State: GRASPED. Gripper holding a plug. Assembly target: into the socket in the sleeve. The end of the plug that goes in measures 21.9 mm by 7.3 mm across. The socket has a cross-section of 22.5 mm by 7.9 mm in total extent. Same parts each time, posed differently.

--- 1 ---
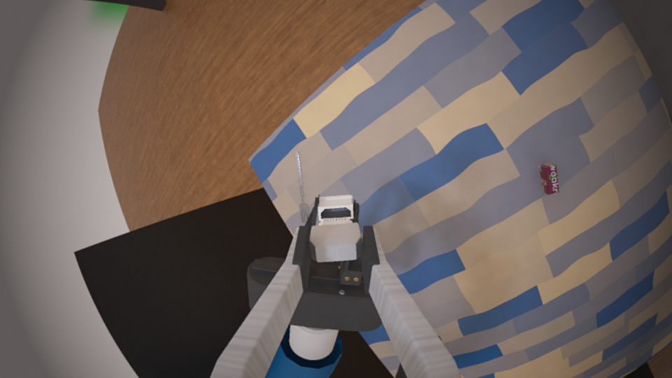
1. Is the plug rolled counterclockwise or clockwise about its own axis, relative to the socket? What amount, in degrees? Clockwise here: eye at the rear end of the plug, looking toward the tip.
0°

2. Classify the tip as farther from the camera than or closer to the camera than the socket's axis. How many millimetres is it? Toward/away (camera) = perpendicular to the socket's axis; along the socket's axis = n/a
0.0 mm

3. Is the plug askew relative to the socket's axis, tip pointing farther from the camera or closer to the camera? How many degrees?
0°
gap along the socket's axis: 20.6 mm

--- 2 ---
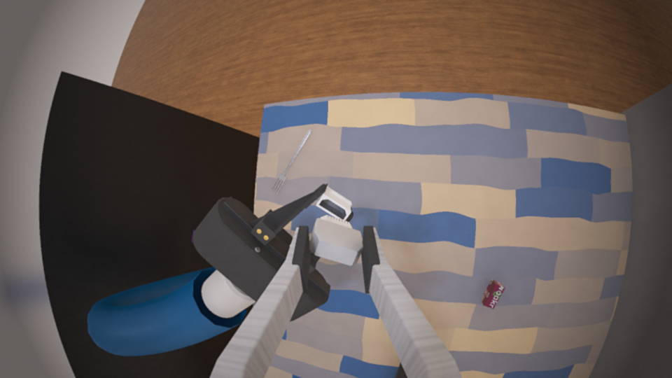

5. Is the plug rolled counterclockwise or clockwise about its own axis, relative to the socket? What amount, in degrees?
counterclockwise, 14°

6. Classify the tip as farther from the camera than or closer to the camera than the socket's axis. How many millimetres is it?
farther, 1.1 mm

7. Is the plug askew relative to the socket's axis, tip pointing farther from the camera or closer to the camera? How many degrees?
0°
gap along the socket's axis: 27.8 mm

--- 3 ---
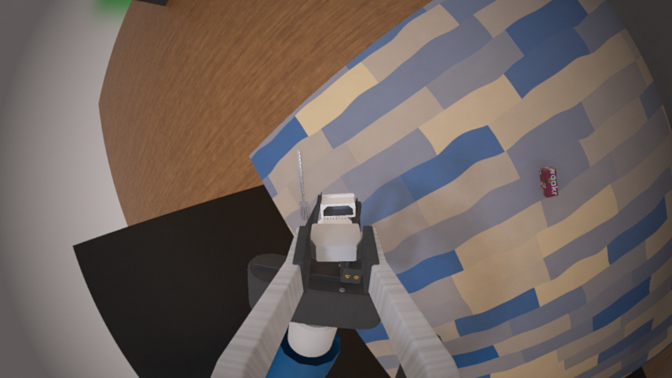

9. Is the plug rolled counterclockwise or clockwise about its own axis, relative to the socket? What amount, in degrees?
clockwise, 3°

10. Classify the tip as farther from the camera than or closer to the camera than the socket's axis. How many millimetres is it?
farther, 0.1 mm

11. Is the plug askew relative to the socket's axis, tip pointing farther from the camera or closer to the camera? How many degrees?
closer, 1°
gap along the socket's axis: 22.4 mm

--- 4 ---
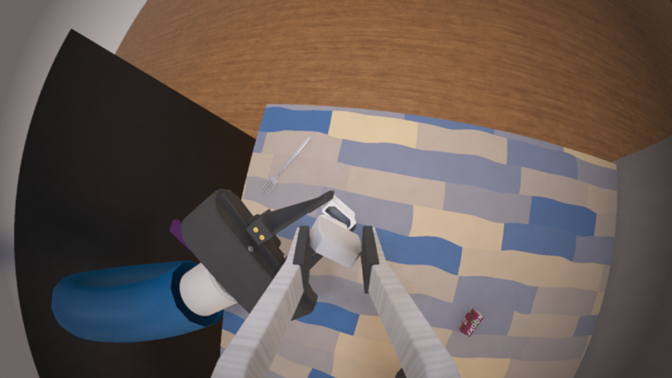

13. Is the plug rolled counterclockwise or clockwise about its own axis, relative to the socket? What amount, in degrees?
counterclockwise, 13°

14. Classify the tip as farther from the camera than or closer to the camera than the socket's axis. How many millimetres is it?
closer, 2.5 mm

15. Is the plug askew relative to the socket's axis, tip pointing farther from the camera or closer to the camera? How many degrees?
closer, 2°
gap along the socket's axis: 21.1 mm

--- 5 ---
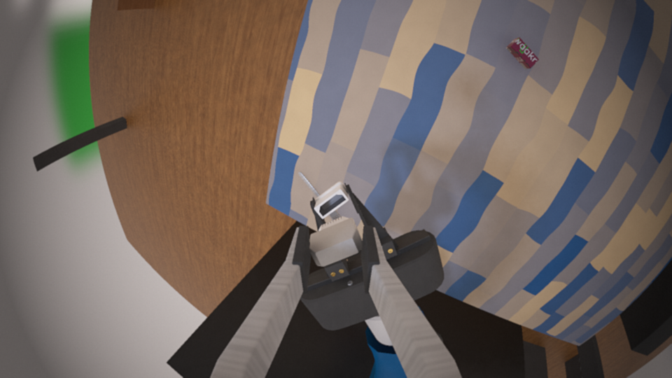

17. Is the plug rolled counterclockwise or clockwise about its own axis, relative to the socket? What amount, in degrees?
clockwise, 14°

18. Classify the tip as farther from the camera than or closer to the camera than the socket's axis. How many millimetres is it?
farther, 5.8 mm

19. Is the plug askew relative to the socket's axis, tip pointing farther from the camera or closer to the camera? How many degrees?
farther, 2°

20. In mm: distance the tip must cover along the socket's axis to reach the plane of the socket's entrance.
Hard to tell at this size: roughly 13 to 33 mm. A closer look would settle it.

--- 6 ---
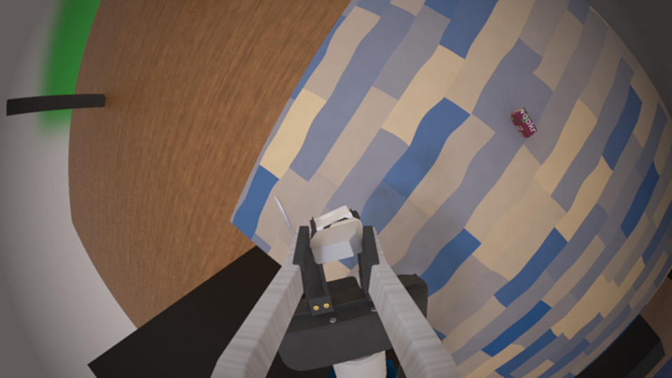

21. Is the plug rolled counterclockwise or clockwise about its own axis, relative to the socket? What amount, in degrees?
clockwise, 4°

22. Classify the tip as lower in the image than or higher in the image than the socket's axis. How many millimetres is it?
higher, 1.9 mm

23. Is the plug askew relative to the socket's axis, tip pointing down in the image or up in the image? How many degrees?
up, 8°

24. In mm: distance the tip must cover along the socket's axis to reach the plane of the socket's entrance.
Hard to tell at this size: roughly 0 to 8 mm. A closer look would settle it.

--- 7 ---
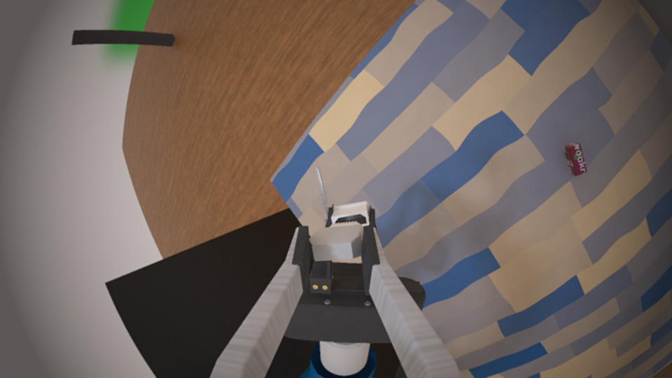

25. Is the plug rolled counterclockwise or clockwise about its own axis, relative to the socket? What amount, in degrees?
clockwise, 3°

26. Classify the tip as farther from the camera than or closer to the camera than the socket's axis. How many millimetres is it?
farther, 1.0 mm

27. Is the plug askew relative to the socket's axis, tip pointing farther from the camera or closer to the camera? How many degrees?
farther, 1°
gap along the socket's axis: 12.2 mm

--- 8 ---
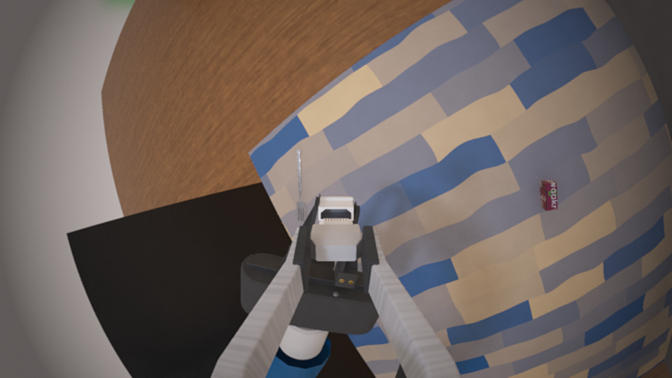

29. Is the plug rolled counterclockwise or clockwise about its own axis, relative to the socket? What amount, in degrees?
0°

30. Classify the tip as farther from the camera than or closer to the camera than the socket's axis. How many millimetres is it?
0.0 mm

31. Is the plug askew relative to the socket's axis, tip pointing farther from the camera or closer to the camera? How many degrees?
0°
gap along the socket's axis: 18.1 mm
